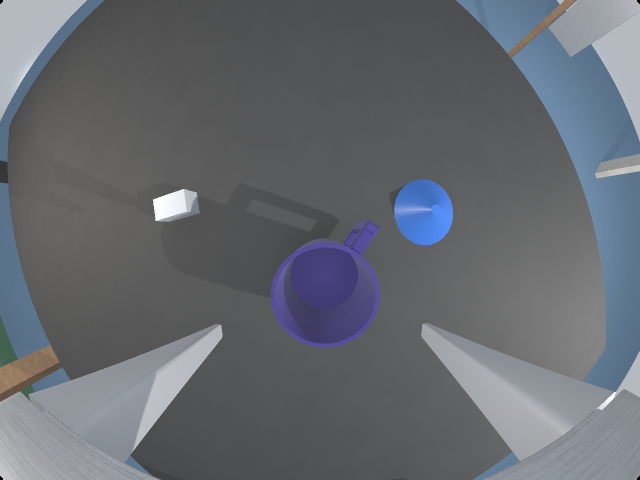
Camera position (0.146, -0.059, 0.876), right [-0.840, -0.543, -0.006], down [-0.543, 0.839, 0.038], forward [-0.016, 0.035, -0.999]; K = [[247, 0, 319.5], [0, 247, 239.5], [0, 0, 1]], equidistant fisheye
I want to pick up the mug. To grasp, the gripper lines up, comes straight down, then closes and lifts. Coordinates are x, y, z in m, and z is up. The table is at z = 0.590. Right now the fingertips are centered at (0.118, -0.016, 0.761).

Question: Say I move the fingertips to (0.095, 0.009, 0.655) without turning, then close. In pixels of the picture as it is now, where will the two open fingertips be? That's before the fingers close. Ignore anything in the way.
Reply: (272, 321) and (382, 320)

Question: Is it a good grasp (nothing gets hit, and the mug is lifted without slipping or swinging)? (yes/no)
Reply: no

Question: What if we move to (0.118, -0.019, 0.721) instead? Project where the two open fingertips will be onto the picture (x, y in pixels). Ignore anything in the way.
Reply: (246, 304) and (402, 303)

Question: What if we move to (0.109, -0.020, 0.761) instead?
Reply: (239, 334) and (438, 329)

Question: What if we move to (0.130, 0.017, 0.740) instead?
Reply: (199, 343) and (362, 350)

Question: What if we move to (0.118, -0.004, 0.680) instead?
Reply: (252, 304) and (377, 304)

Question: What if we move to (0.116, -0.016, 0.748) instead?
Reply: (233, 324) and (416, 322)

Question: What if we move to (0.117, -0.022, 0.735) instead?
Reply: (243, 308) and (413, 306)

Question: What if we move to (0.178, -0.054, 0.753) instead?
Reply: (175, 209) and (366, 204)

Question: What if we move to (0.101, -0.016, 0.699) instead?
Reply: (271, 312) and (407, 309)
